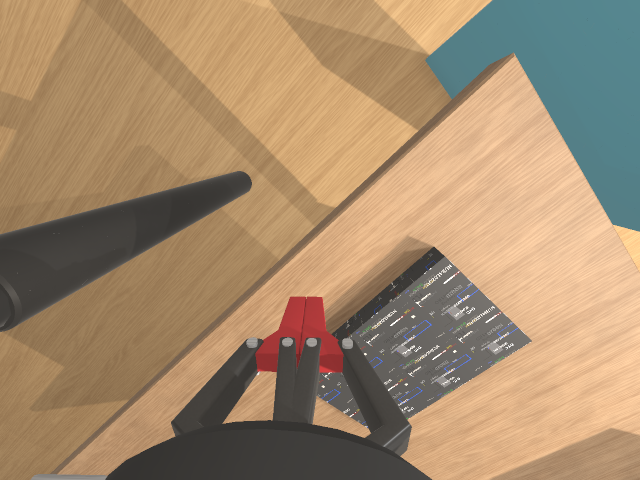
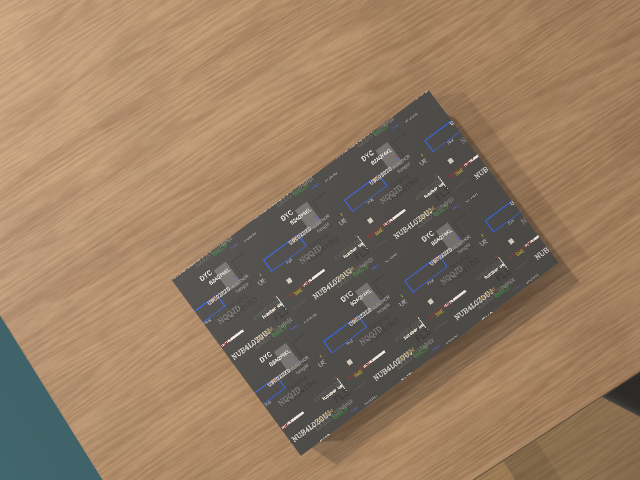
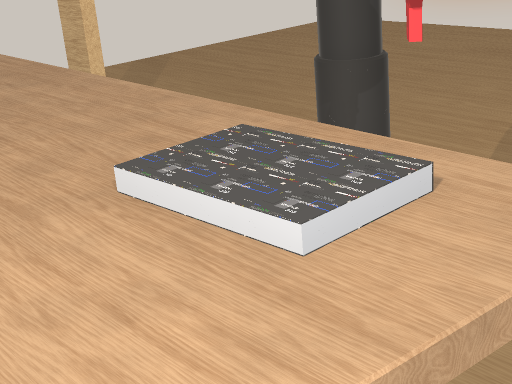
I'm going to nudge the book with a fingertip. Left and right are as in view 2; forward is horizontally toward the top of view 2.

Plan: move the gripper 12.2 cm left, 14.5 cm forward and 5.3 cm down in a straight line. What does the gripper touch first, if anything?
Nothing
